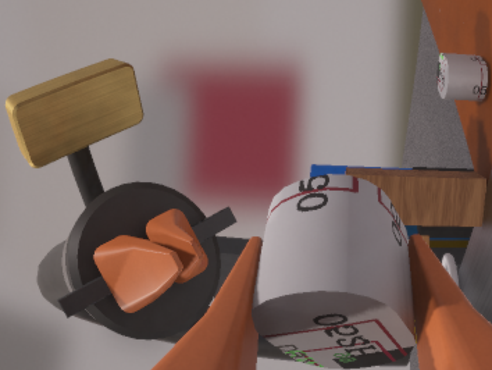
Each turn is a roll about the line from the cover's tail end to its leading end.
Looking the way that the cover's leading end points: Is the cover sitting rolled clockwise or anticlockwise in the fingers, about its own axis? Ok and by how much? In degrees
26.1 deg anticlockwise
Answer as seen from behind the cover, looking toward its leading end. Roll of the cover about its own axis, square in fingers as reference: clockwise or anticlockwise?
anticlockwise
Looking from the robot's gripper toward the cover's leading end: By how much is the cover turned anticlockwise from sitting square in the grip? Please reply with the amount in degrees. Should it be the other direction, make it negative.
26.1
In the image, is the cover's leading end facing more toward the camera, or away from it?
away
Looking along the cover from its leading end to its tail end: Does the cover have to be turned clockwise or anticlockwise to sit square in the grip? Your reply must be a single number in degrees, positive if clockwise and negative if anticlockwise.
-26.1
